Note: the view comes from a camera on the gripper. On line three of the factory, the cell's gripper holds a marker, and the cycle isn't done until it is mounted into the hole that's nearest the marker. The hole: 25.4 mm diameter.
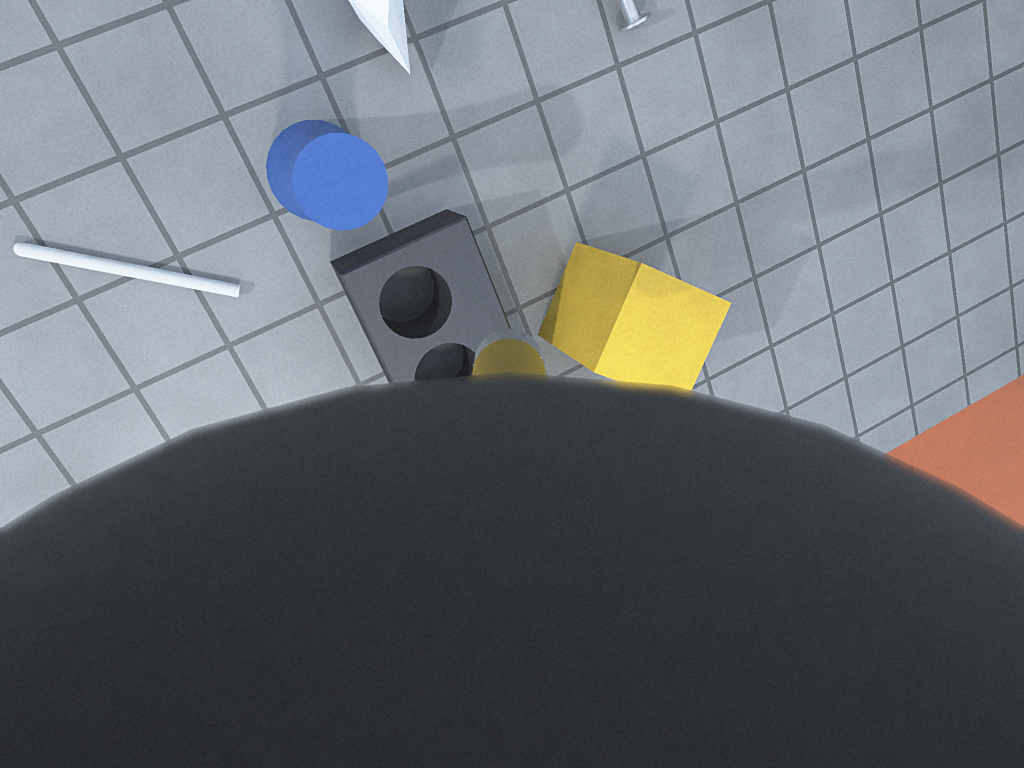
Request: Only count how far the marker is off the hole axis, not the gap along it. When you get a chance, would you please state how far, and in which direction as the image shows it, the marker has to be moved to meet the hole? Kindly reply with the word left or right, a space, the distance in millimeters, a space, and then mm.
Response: left 7.5 mm

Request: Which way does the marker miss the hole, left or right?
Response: right

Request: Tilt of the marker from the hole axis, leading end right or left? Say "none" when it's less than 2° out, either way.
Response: right

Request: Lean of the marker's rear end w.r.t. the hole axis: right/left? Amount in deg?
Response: 19° left

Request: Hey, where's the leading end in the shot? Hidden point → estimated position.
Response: (509, 361)

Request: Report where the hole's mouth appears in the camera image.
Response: (416, 302)

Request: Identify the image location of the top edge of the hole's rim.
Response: (414, 265)

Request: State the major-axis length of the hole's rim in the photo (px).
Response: 74

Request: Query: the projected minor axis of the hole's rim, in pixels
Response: 71

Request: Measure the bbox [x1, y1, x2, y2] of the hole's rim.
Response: [379, 265, 451, 338]

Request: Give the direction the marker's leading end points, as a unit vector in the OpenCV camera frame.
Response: [-0.01, -0.32, 0.95]

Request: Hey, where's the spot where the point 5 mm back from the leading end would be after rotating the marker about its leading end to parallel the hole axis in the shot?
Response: (515, 367)

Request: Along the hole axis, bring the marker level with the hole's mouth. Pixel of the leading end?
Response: (437, 302)
